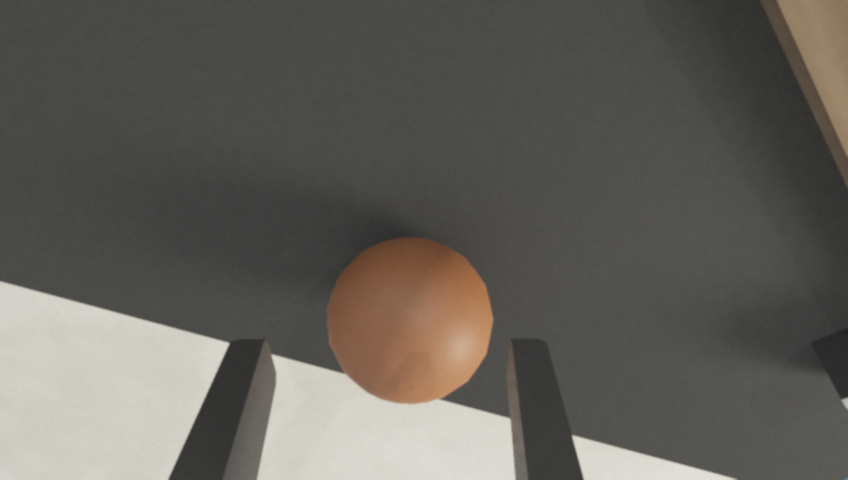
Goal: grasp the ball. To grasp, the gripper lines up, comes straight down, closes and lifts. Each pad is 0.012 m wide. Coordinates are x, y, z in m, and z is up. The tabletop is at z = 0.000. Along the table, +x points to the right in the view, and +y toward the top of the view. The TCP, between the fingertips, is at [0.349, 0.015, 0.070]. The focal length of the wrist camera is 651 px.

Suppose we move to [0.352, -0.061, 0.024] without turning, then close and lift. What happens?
The fingers miss it, and close on air.
